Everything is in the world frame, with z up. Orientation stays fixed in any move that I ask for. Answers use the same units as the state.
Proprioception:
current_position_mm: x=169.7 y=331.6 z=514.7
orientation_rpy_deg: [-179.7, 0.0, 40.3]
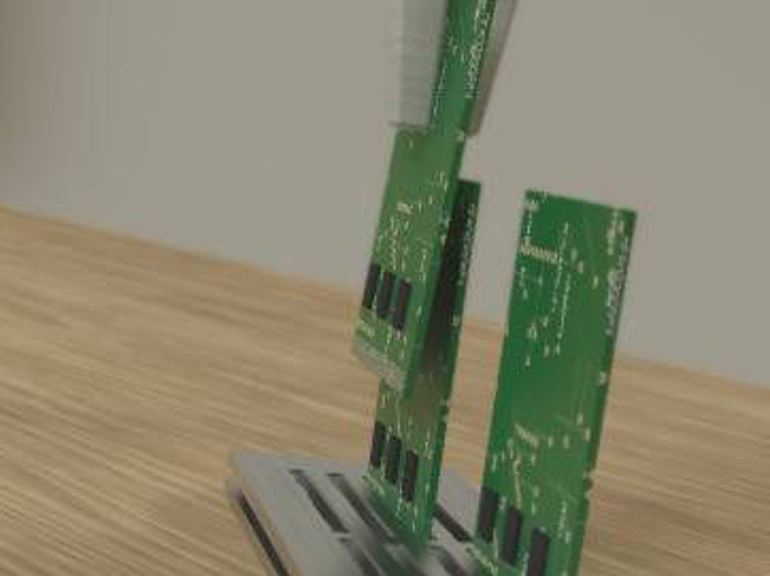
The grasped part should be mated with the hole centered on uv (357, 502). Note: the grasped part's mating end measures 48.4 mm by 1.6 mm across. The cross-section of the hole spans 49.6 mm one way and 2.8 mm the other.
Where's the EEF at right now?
x=169.7 y=331.6 z=514.7

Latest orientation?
[-179.7, 0.0, 40.3]
